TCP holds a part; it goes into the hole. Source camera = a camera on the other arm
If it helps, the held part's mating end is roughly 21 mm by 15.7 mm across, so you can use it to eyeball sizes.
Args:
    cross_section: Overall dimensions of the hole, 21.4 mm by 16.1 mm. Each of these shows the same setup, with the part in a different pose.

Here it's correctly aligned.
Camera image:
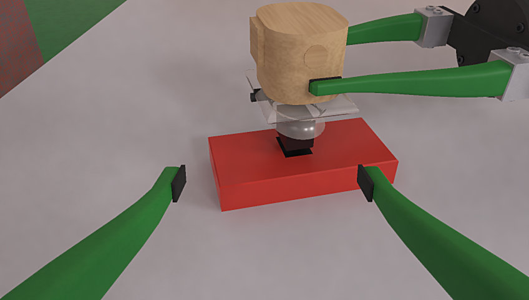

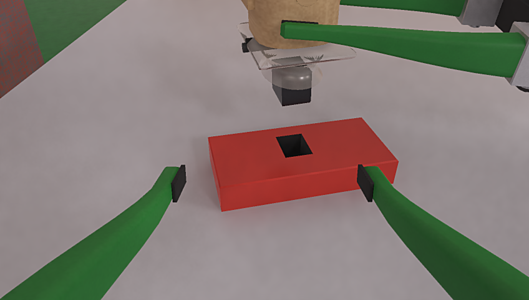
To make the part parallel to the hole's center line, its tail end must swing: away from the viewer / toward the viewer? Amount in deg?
0°

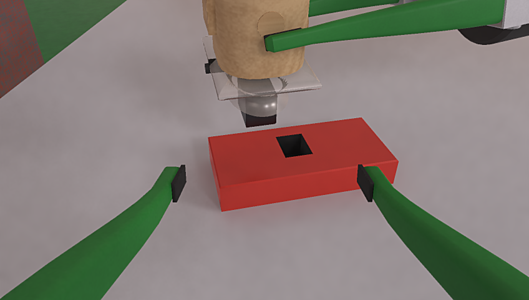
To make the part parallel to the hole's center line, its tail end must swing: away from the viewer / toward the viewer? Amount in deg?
6° away

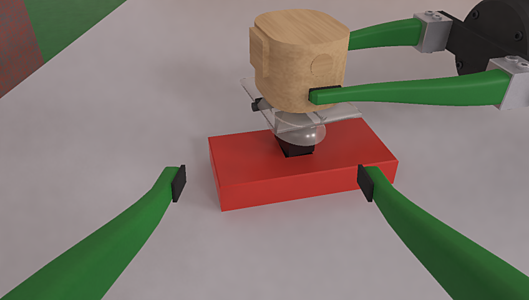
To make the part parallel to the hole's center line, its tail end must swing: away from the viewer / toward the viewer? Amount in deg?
1° away

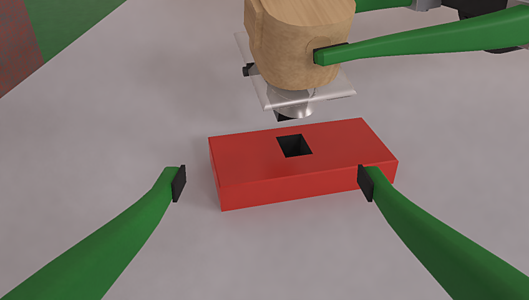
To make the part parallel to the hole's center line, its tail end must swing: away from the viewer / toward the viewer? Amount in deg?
17° away

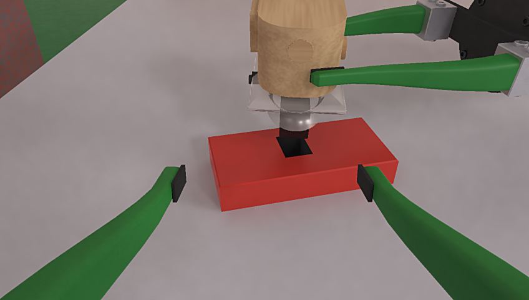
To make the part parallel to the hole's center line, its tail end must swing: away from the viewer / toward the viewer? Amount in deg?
6° away

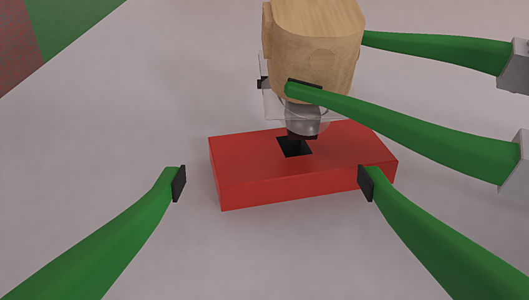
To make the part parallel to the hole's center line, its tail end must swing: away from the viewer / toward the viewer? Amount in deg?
10° away

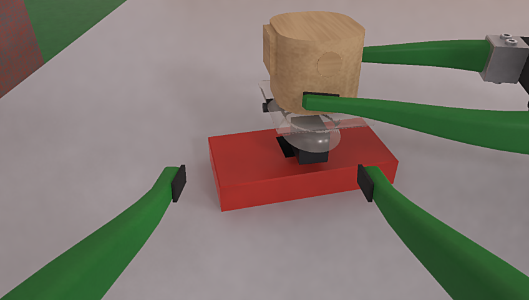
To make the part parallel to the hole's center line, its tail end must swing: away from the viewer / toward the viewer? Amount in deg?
3° toward
